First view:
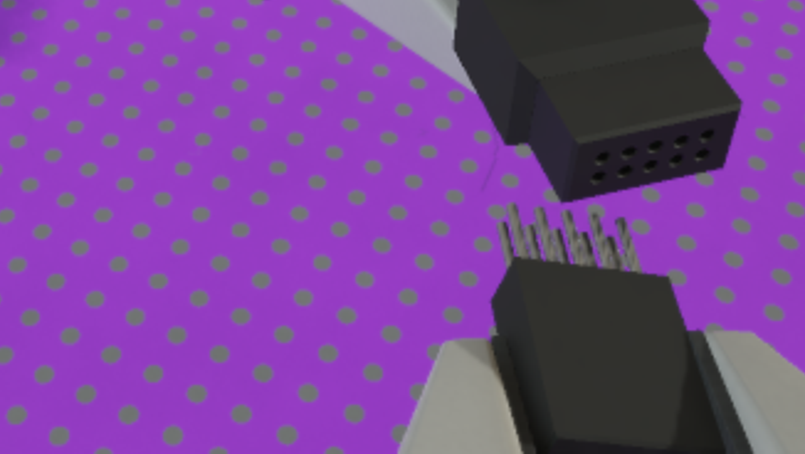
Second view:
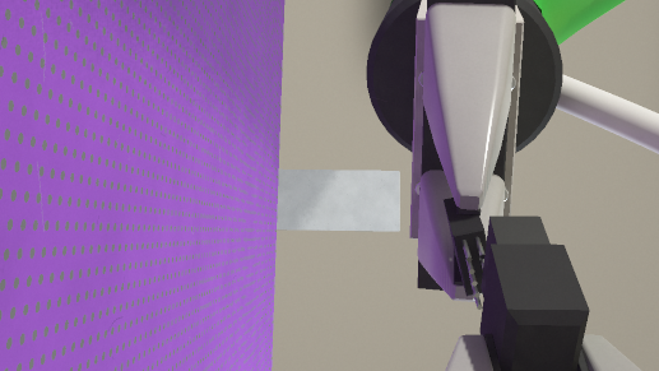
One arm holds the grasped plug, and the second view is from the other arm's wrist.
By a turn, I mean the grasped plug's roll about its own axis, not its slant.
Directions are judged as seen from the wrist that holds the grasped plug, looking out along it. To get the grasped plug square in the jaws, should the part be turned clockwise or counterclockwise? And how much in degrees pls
Counterclockwise, 14°
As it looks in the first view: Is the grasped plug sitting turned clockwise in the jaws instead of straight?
Yes
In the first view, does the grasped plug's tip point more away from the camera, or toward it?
Away
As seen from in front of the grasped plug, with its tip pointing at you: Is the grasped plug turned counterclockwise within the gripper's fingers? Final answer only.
Yes
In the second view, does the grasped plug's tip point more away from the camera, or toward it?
Toward
